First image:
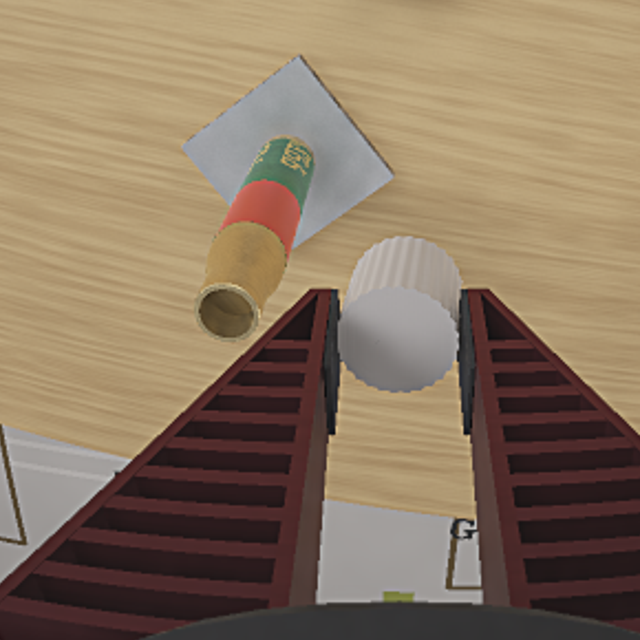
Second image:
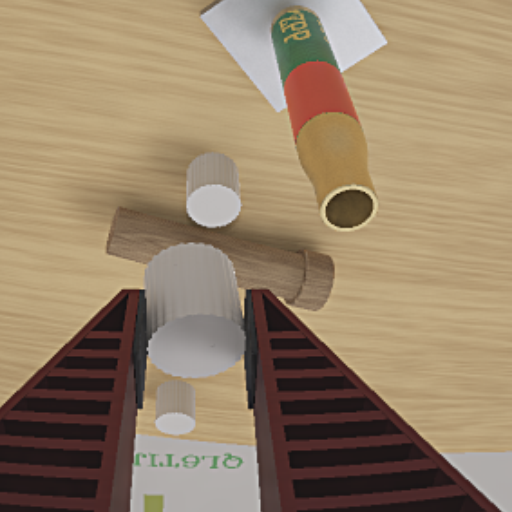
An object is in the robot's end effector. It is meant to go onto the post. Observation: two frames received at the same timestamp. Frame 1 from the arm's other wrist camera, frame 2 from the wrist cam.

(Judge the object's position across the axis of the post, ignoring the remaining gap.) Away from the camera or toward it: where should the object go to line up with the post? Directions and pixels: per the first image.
Away from it
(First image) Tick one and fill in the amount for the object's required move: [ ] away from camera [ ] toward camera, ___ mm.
Away from camera, 18.1 mm
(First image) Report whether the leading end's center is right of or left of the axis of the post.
Right
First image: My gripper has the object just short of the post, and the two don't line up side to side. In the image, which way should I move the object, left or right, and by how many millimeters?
Left, 31.4 mm
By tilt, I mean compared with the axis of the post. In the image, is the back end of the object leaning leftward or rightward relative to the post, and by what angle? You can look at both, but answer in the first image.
Leftward, 5°
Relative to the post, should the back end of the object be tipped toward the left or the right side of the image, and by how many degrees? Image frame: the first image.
Toward the right side, 5 degrees
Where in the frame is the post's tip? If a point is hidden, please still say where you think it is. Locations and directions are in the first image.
(226, 314)
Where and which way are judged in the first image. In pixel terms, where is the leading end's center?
(406, 286)
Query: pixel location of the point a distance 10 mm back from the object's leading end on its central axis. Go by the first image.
(402, 312)
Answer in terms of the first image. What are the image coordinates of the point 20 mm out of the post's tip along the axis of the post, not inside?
(205, 367)
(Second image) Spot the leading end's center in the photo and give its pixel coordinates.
(189, 276)
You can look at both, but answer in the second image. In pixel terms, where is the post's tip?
(349, 209)
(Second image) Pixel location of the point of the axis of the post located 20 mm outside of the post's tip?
(366, 272)
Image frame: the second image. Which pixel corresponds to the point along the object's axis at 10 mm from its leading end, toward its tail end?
(193, 310)
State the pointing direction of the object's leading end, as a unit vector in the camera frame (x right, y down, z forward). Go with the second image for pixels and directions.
[-0.09, -0.51, 0.86]
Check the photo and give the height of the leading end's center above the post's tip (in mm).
8.8
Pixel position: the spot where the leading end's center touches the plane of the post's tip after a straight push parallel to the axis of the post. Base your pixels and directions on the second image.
(189, 249)
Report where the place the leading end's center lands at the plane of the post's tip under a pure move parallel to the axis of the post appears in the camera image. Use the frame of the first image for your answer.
(406, 265)
